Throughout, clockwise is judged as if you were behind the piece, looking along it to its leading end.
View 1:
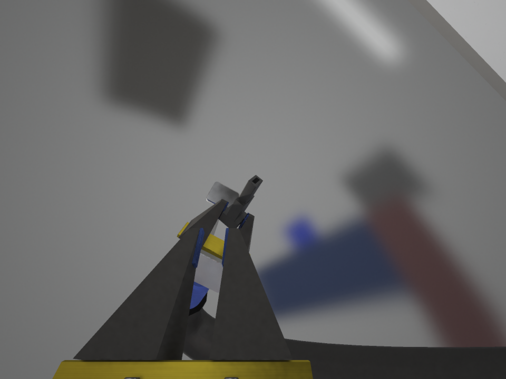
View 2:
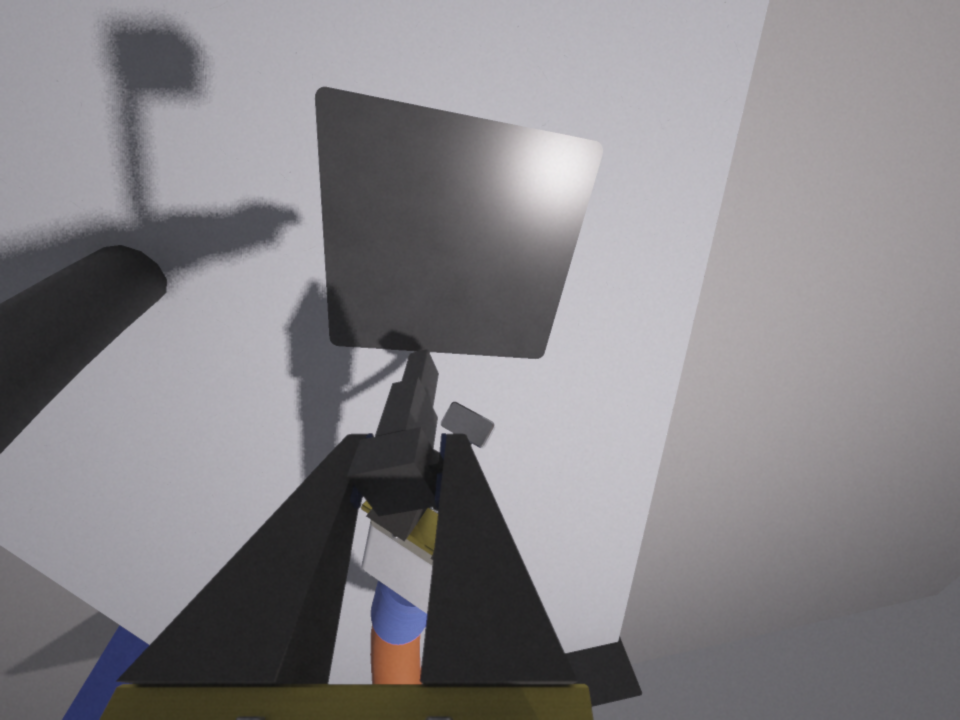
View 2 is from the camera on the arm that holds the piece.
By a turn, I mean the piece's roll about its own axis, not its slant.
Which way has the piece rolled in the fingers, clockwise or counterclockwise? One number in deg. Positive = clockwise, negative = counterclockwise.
-16
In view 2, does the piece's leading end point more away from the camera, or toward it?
away
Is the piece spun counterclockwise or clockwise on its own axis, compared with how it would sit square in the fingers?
counterclockwise
